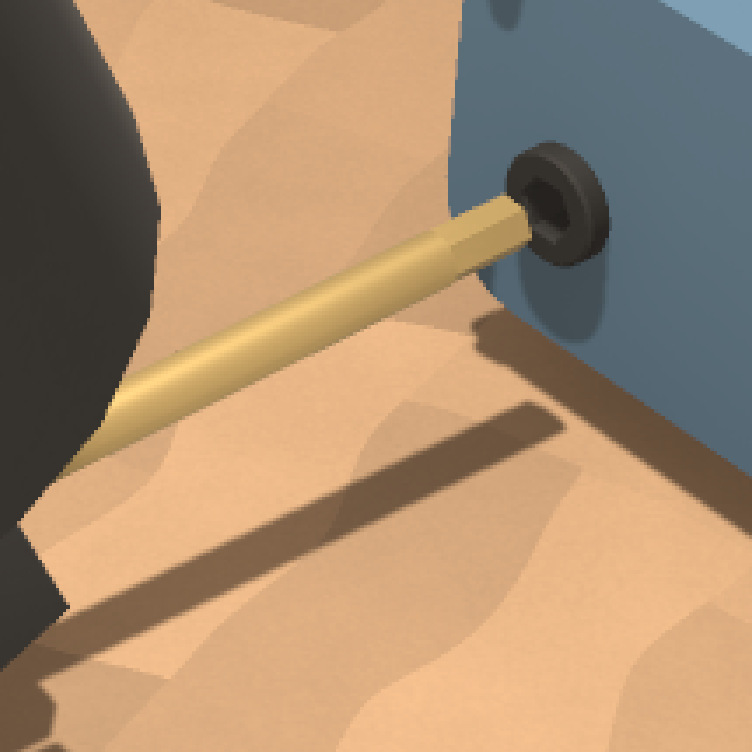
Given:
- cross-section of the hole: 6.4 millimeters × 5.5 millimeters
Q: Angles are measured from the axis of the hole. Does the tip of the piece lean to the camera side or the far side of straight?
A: It leans to the camera side, by 2.7°.

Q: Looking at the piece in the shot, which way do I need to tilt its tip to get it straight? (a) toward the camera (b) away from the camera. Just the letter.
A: b

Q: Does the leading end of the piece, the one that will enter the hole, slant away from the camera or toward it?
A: toward
